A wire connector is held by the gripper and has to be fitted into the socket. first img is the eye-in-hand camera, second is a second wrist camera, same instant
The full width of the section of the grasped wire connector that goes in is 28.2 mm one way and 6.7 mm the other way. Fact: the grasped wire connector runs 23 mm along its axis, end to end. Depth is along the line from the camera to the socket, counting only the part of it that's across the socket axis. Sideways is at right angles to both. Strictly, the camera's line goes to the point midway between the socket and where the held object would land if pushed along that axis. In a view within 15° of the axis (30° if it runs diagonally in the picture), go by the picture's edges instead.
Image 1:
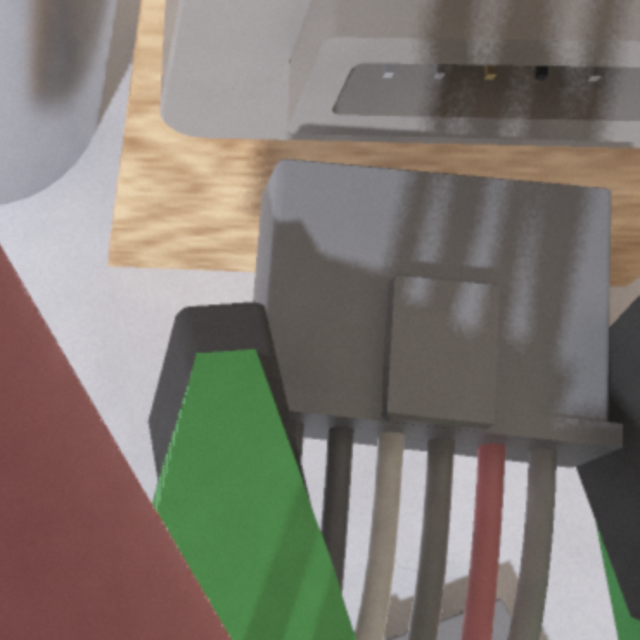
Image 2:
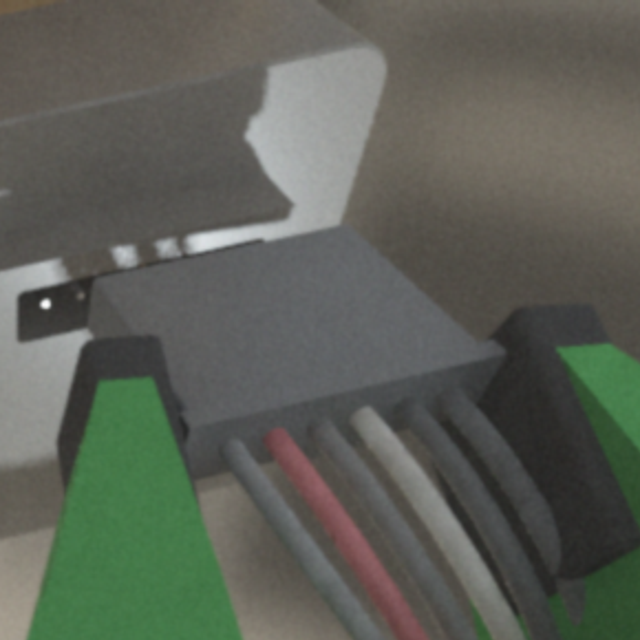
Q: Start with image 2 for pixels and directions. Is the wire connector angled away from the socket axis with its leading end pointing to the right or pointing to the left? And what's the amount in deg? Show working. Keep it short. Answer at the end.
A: Leading end at (215, 276)
20 mm back along its center line: (319, 398)
If it were straight, that would be at (310, 400)
The difference has a component of 9.6 px to the right
At about 12.2 px/mm, that's 9.6 / 12.2 = 0.8 mm
Its tail end leans asin(0.8 / 20) = 2° that way, so its leading end points to the left
So: 2 deg left

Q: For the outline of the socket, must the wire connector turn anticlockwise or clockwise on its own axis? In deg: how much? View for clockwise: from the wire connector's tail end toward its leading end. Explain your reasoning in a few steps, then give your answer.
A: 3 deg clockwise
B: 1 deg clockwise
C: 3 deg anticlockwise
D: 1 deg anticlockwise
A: Across its leading end, its midline runs from (88, 304) to (338, 249)
Matched to the socket, that would run from (88, 309) to (340, 244)
So it's rolled about 3° clockwise
So: C

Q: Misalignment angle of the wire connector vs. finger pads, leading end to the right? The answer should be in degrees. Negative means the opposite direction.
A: -11

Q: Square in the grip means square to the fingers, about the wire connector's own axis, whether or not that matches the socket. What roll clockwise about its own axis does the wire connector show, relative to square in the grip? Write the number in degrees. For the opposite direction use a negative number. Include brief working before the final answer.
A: Across its leading end, its midline runs from (88, 304) to (338, 249)
Square in the fingers, that would run from (89, 302) to (337, 251)
So it's rolled about 1° anticlockwise
So: -1

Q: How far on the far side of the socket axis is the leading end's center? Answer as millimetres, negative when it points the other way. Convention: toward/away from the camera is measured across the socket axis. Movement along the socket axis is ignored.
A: -1.3

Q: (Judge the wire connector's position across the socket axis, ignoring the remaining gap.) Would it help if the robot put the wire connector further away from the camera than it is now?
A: Yes
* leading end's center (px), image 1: (429, 190)
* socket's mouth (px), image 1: (516, 93)
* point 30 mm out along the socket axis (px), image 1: (522, 431)
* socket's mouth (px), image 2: (138, 291)
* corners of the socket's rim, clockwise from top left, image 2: (15, 292), (267, 236), (253, 291), (16, 345)
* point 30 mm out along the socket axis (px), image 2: (260, 478)
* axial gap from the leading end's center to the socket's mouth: 6.4 mm
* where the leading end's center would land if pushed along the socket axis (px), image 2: (190, 243)
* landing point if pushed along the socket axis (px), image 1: (429, 125)
